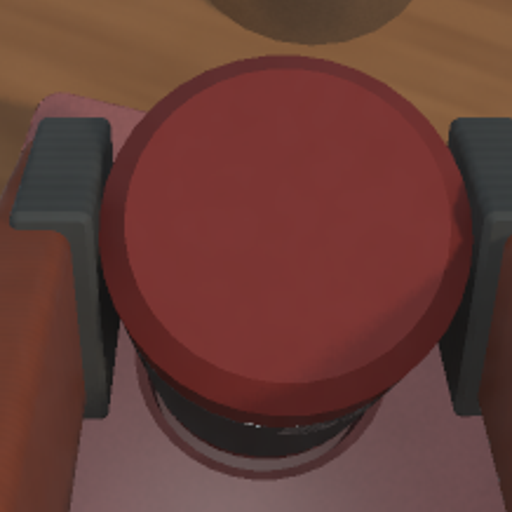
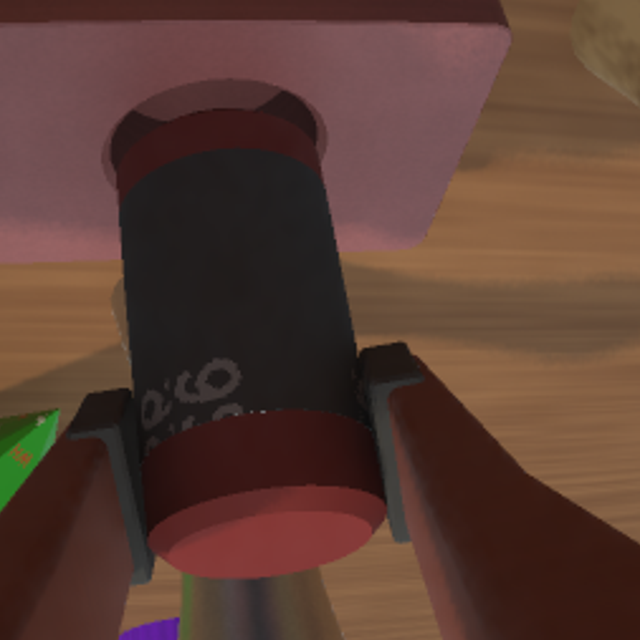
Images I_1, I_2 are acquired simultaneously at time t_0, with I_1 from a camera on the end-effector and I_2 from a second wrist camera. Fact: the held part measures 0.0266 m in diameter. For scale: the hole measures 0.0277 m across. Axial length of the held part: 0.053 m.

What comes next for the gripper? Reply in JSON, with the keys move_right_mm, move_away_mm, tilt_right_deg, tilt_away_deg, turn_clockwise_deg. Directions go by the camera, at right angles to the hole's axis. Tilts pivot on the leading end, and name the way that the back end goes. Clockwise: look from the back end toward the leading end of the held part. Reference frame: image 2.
{"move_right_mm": 0.0, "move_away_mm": -0.5, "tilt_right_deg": 0, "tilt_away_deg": 0, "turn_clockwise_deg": 0}
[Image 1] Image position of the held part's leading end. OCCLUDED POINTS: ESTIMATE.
(264, 345)
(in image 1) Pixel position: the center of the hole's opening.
(263, 351)
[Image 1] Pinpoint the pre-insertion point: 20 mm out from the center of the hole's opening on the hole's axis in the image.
(270, 319)
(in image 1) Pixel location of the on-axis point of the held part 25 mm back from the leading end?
(272, 301)
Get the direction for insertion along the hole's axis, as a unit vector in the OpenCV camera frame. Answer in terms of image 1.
[0.00, 0.32, 0.95]
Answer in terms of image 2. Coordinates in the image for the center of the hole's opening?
(215, 153)
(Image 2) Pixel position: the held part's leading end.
(216, 163)
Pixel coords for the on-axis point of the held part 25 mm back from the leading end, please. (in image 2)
(239, 328)
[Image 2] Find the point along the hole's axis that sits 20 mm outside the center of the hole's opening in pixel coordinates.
(233, 283)
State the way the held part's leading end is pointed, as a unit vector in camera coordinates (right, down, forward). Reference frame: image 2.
[-0.13, -0.83, 0.54]
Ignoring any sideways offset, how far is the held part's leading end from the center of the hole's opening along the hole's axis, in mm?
1 mm
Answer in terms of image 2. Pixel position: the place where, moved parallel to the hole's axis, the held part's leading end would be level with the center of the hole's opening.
(215, 155)
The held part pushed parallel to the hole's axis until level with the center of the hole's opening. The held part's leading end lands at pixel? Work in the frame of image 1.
(263, 347)
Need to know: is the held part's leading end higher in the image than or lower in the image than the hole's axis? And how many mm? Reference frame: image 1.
0 mm
